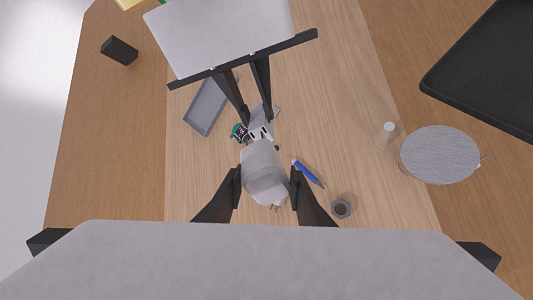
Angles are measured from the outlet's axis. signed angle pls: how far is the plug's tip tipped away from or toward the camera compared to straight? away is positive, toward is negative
+6°
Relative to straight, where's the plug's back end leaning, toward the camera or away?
It's leaning toward the camera.
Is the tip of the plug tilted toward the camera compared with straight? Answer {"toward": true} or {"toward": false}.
{"toward": false}
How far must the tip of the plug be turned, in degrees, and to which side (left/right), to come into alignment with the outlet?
9 degrees, right
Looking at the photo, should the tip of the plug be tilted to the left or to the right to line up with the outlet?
To the right.
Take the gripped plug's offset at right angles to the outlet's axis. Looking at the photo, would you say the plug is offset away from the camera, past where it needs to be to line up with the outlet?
No
